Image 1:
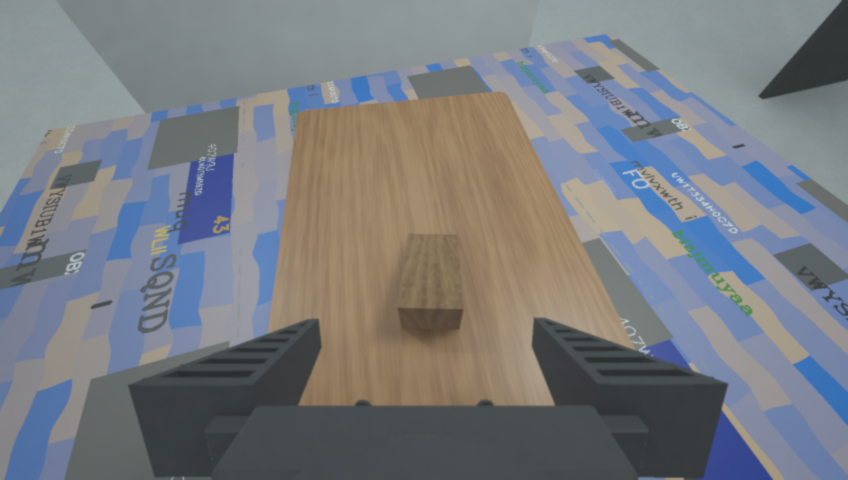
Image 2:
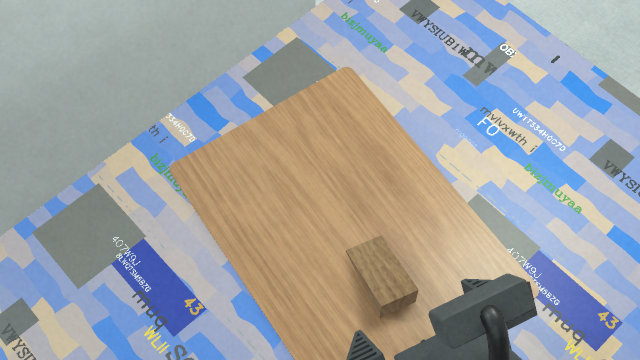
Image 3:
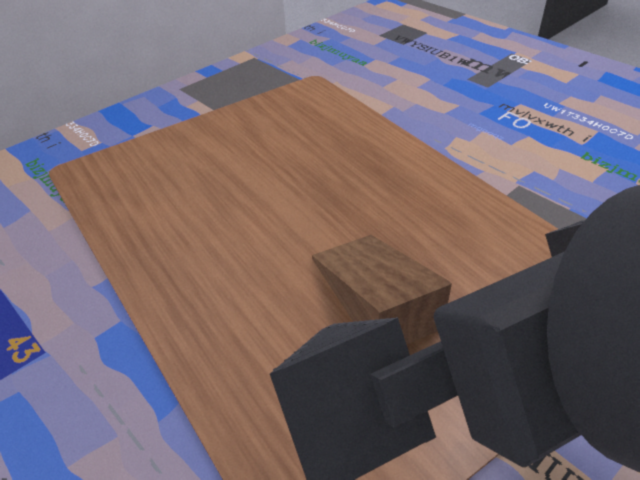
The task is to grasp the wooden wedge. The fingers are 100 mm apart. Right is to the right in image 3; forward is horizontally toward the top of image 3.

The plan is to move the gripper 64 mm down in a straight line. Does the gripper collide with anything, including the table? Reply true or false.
true
